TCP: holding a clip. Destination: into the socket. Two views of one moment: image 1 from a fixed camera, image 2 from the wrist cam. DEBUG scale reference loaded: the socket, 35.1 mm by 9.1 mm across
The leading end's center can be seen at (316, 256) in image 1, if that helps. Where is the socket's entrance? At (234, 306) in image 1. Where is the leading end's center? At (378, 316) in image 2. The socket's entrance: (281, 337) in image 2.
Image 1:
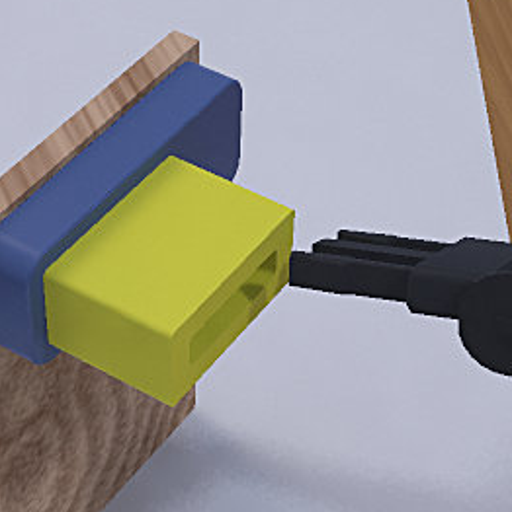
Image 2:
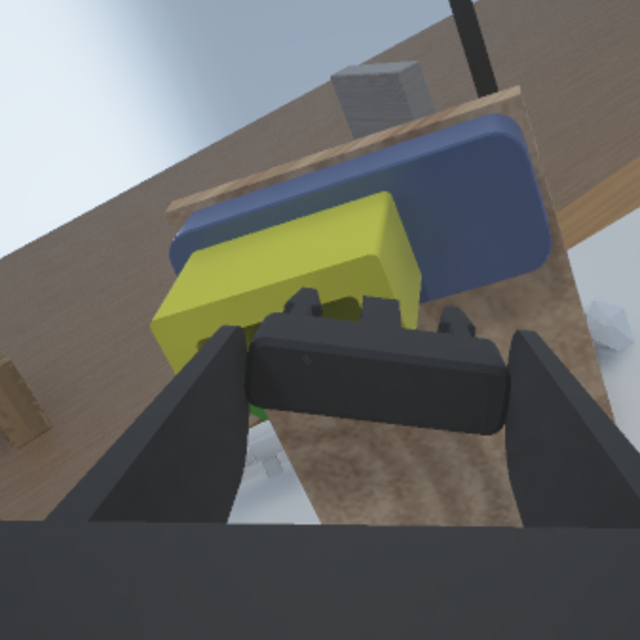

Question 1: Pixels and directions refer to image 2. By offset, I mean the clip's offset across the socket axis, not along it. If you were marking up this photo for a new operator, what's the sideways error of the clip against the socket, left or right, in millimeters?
Right, 17.0 mm
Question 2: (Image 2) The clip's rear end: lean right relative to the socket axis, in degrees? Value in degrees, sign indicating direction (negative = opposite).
1
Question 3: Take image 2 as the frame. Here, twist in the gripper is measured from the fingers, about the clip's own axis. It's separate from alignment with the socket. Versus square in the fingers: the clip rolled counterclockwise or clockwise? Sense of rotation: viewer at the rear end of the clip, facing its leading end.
clockwise
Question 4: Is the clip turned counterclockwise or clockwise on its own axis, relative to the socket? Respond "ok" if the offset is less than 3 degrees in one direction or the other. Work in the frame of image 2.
clockwise
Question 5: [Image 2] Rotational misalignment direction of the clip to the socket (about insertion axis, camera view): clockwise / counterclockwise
clockwise
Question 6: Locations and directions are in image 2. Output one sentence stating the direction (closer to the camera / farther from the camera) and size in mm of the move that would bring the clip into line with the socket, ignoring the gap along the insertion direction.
Move it 14.3 mm farther from the camera.
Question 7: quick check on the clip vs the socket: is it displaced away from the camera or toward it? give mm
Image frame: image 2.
toward the camera, 14.3 mm
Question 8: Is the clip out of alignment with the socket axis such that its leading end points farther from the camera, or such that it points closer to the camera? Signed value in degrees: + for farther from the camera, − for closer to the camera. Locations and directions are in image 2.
16
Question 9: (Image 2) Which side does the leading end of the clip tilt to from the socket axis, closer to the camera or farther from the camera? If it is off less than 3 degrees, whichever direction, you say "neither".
farther
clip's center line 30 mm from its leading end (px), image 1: (443, 274)
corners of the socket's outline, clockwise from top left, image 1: (277, 247), (275, 276), (189, 368), (189, 339)
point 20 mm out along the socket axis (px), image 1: (311, 343)
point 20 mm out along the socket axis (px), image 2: (263, 390)
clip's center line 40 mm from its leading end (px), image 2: (378, 376)
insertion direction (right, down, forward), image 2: [0.07, -0.53, 0.84]
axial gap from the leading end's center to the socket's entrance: 7.6 mm
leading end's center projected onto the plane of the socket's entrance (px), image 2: (381, 298)
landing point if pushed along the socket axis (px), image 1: (287, 243)
